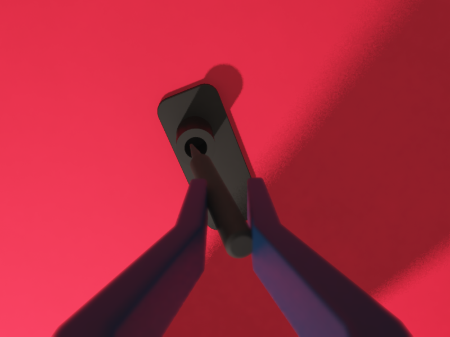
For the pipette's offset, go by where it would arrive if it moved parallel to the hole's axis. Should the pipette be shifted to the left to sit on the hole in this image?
No

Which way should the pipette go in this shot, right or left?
It should go right.

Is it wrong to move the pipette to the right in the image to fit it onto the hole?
No

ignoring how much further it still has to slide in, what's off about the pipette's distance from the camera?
it's too close

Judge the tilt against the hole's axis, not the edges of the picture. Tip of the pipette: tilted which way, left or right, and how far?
8.0° to the left

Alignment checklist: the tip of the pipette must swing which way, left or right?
right
